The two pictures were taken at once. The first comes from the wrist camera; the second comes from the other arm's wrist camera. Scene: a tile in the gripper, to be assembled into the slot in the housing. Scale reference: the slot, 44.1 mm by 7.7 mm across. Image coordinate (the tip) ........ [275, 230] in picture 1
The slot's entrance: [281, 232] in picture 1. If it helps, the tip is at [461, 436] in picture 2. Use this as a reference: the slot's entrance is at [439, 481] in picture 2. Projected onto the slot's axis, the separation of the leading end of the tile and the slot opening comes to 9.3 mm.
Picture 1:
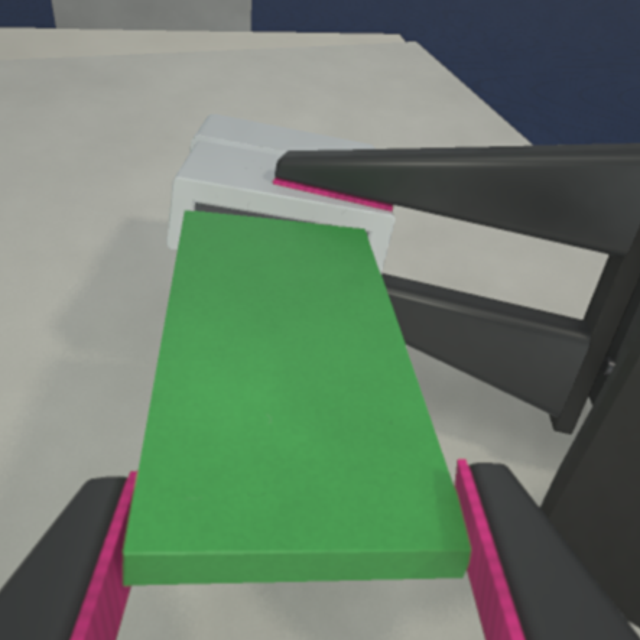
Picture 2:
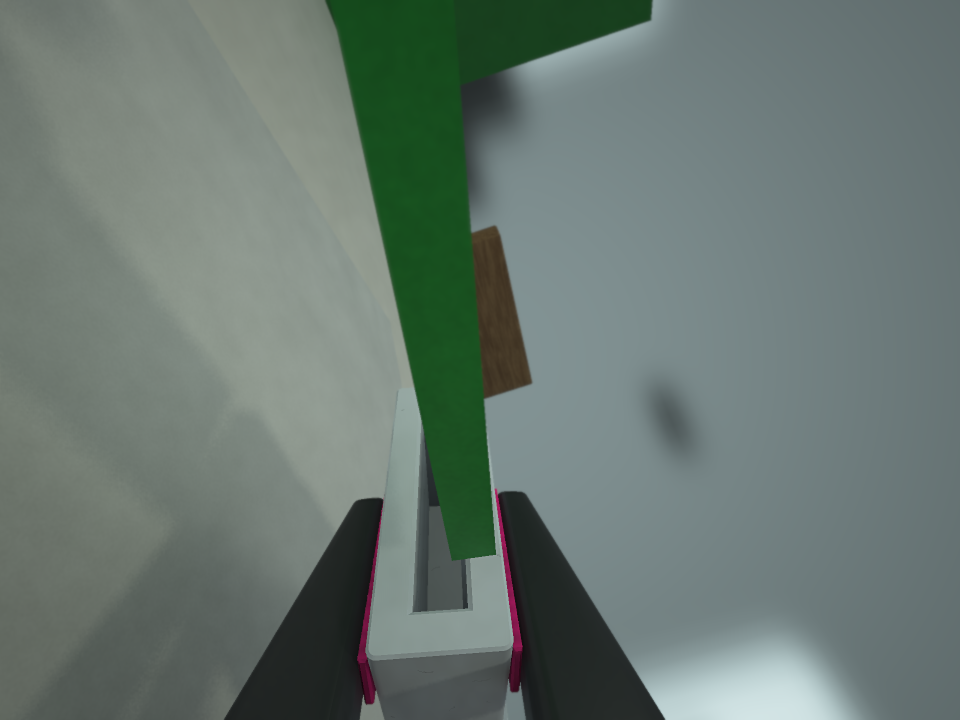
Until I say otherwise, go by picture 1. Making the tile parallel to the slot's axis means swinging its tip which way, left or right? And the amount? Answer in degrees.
right, 5°
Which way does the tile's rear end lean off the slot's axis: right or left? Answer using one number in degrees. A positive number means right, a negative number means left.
5
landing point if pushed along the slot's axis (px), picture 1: [277, 216]
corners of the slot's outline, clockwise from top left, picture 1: [194, 203], [369, 233], [363, 260], [191, 231]
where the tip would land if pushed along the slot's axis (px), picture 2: [461, 473]
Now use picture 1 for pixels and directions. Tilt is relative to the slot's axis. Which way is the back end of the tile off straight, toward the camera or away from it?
Away from the camera, by 5°.
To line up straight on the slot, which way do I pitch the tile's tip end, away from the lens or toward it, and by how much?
Away from the lens, 5°
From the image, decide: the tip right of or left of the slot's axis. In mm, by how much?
left, 1.4 mm
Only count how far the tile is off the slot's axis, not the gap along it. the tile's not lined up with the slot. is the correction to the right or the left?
to the right
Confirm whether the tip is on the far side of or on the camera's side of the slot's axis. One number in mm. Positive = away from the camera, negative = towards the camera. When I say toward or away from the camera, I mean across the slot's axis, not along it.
-4.1
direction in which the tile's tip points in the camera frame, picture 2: [0.06, 0.76, 0.65]
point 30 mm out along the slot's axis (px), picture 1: [276, 284]
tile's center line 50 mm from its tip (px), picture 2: [417, 106]
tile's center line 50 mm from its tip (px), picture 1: [288, 363]
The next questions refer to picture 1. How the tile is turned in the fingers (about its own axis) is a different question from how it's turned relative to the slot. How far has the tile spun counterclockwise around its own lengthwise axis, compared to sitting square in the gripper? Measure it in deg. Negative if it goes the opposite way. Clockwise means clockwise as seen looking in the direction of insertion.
-9
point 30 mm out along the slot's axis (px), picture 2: [432, 338]
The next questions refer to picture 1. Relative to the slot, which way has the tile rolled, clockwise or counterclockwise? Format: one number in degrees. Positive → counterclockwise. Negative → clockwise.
2
